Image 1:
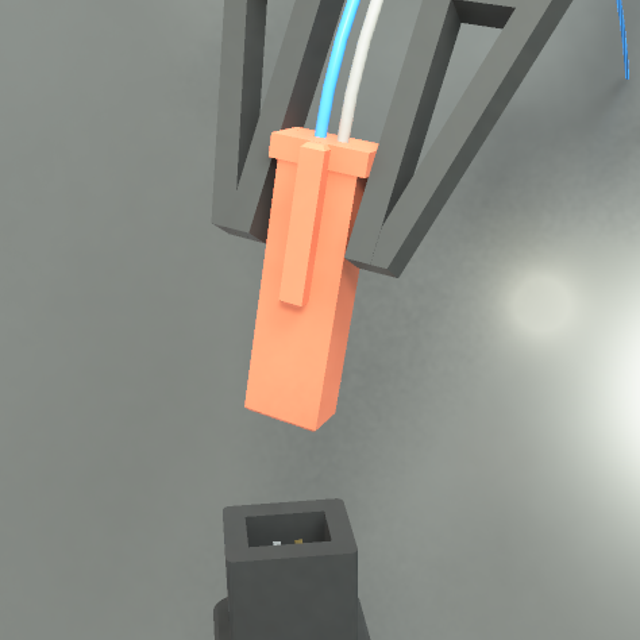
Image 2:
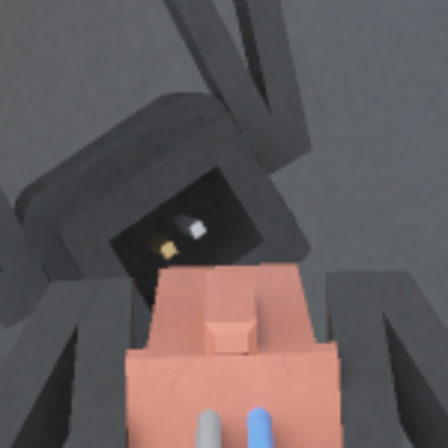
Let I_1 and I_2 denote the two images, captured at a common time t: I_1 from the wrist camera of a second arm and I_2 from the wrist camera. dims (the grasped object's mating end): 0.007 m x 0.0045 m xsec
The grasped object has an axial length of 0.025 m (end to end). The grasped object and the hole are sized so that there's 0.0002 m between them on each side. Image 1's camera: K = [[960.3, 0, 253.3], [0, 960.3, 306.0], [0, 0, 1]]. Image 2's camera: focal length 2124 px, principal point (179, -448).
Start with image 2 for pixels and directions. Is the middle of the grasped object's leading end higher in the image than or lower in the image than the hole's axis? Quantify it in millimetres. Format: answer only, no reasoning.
2.8 mm lower
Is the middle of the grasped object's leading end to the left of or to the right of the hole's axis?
Right
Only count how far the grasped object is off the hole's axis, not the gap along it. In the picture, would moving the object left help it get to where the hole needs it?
Yes
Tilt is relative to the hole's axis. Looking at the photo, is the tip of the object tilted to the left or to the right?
To the right.
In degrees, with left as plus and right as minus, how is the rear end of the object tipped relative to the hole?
+8.3°
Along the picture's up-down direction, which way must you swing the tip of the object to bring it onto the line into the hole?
Downward
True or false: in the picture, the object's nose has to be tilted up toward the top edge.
False
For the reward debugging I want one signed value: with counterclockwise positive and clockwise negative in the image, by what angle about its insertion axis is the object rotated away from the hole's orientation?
-31.0°
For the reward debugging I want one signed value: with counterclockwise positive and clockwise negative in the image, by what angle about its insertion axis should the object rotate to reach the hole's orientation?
31.0°
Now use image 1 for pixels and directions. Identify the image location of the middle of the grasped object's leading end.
(289, 412)
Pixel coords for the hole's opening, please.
(287, 528)
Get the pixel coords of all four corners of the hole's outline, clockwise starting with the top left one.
(245, 516), (324, 511), (331, 541), (248, 547)
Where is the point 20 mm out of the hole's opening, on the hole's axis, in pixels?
(280, 323)
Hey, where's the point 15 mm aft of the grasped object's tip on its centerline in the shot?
(313, 254)
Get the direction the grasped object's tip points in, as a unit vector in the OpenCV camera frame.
[-0.12, 0.93, 0.34]
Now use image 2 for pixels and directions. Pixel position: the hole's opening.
(186, 241)
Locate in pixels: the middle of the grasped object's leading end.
(230, 310)
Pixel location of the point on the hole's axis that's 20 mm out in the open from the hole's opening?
(241, 267)
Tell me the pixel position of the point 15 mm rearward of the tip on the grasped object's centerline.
(232, 370)
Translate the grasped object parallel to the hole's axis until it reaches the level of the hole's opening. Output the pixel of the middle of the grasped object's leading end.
(202, 293)
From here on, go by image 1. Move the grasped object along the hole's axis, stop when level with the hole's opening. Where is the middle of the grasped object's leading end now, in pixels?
(292, 511)
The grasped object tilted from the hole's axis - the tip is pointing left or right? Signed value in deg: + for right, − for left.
-9.4
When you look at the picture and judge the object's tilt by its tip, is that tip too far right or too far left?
The tip is too far left.
